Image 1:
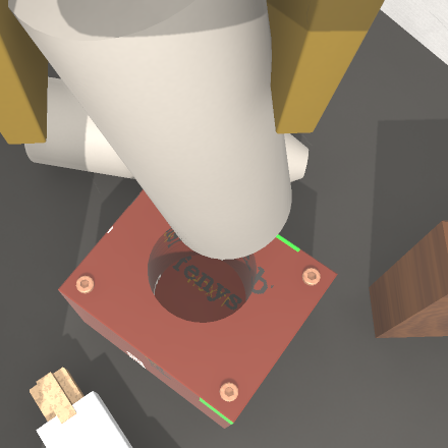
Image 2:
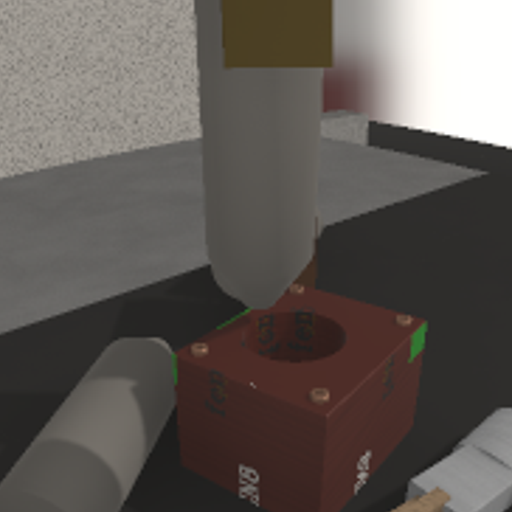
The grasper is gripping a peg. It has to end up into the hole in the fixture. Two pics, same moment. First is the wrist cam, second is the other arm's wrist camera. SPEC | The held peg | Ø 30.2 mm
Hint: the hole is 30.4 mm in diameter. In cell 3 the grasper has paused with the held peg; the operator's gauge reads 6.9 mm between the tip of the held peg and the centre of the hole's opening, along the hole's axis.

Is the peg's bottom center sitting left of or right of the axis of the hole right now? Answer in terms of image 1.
Right
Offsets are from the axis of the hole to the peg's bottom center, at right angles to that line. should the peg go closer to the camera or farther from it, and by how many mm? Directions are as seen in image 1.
closer to the camera, 11.5 mm
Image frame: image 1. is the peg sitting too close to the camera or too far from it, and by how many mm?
too far from the camera, 11.5 mm
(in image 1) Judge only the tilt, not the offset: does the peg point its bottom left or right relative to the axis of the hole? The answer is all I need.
Right
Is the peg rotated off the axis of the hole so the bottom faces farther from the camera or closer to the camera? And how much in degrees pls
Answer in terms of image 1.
Farther, 4 degrees
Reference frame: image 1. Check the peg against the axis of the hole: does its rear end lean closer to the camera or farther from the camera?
Closer
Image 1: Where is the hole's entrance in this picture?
(202, 269)
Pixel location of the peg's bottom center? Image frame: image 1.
(239, 226)
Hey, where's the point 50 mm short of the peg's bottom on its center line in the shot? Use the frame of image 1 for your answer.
(201, 132)
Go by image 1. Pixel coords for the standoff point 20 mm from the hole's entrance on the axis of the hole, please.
(203, 243)
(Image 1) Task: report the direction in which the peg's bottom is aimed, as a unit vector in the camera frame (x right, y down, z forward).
[0.23, 0.27, 0.94]
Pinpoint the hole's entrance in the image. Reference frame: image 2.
(294, 335)
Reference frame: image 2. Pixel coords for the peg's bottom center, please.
(259, 298)
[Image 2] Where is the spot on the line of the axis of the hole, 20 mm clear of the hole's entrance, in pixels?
(295, 271)
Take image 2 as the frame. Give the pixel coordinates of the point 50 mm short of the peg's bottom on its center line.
(260, 144)
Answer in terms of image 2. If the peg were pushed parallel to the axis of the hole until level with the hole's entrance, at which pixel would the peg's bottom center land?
(259, 319)
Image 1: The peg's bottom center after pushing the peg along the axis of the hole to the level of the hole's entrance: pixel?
(237, 235)
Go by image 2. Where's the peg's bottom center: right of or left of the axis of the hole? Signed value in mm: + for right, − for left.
-10.4
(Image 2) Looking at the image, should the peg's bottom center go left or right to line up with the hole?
Right
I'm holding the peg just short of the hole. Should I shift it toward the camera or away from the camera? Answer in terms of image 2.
I should shift it toward the camera.
